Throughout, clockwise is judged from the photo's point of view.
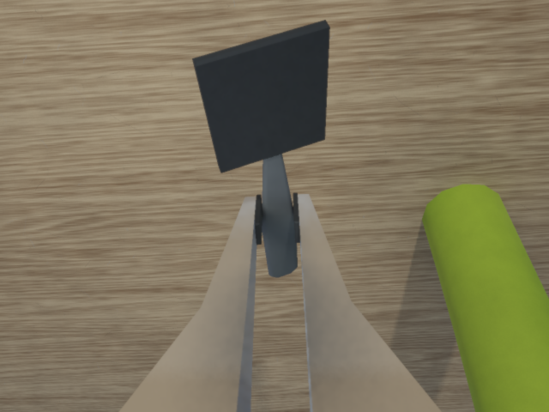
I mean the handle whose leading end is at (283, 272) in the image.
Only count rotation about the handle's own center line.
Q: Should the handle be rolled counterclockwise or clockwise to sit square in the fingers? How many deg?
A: clockwise, 18.5°

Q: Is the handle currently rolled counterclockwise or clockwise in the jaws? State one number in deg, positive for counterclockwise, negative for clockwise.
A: 18.5
